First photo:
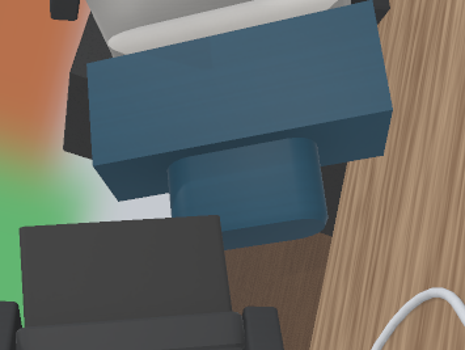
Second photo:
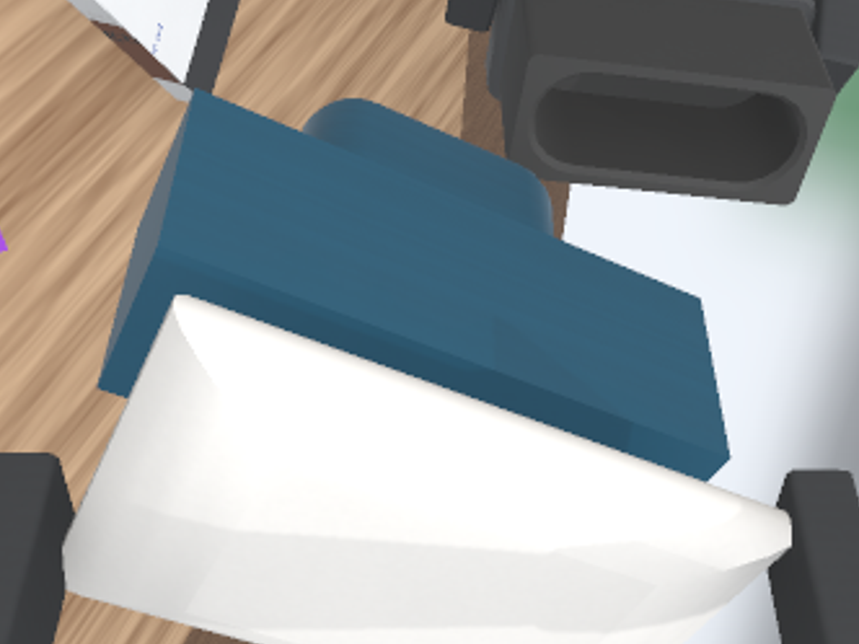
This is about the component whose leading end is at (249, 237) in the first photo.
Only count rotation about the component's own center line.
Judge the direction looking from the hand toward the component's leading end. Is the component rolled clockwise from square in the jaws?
Yes

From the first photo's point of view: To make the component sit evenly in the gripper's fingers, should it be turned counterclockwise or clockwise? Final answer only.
Clockwise

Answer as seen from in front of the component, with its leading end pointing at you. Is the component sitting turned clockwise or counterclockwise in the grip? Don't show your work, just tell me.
Counterclockwise
